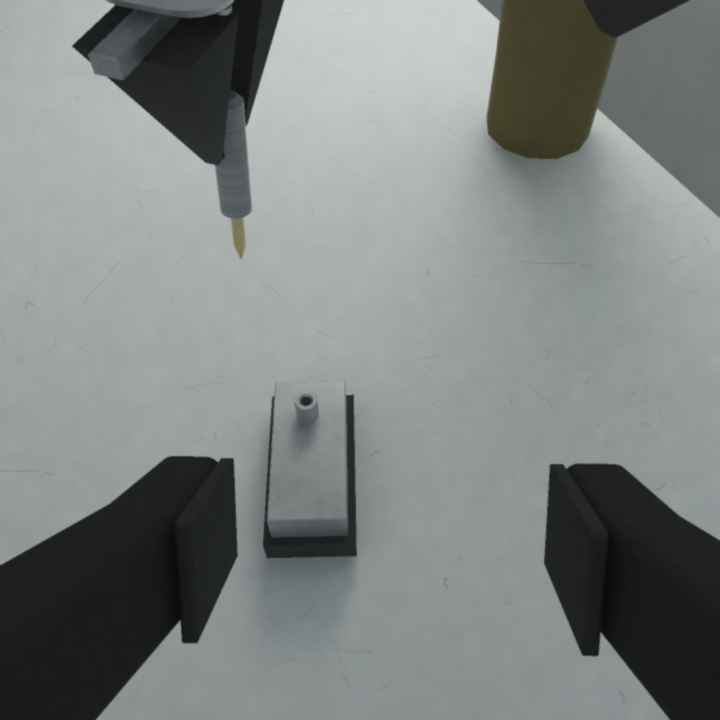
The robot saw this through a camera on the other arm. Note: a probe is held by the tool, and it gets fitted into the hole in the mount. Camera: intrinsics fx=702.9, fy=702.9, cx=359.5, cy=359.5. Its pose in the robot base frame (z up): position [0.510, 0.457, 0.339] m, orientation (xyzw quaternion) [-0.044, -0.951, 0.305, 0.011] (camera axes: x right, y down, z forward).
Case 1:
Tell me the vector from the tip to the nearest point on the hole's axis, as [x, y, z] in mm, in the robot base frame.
[-19.6, 17.1, 0.0]

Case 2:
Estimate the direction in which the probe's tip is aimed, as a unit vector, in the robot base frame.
[0.06, 0.10, -0.99]

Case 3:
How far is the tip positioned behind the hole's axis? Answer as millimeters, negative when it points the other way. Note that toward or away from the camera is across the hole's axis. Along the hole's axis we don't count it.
19

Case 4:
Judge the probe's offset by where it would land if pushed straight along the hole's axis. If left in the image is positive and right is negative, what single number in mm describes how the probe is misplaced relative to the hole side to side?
+18 mm

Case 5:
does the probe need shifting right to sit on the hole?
yes

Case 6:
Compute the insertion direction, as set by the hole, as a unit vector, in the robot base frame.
[0.00, 0.00, -1.00]

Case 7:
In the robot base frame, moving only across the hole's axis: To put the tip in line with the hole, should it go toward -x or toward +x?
-x

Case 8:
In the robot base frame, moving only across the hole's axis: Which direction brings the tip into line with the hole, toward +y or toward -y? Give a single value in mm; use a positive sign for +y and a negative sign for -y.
17

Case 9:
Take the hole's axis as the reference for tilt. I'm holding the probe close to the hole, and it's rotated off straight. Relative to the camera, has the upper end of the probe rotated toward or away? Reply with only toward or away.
away

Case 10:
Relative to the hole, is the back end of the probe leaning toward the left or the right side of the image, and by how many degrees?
Toward the right side, 4 degrees

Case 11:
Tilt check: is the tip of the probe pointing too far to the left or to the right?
left
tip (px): (241, 258)
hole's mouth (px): (305, 400)
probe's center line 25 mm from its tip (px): (236, 207)
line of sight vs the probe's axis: 50°
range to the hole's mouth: 34.3 cm

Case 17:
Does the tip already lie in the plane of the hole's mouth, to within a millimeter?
no
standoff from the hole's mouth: 83 mm
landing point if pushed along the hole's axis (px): (265, 374)
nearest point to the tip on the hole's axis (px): (291, 286)
